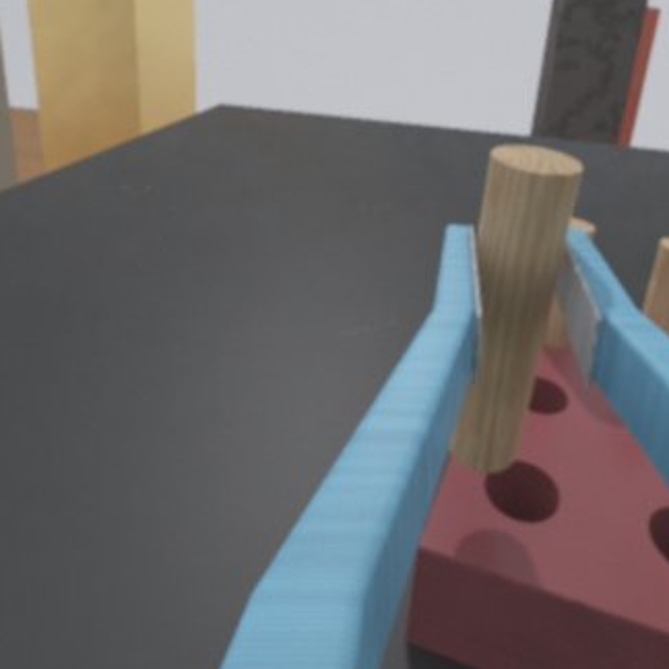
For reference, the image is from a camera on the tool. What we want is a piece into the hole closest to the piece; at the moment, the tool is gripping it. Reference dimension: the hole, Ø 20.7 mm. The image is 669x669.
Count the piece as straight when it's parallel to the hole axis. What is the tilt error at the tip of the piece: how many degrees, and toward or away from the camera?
5° away from the camera

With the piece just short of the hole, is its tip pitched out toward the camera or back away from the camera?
Back away from the camera

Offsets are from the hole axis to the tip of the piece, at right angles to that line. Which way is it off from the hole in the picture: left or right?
Left

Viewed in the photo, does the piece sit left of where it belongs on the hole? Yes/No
Yes

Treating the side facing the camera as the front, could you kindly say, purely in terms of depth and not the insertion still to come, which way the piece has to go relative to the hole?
Toward the back
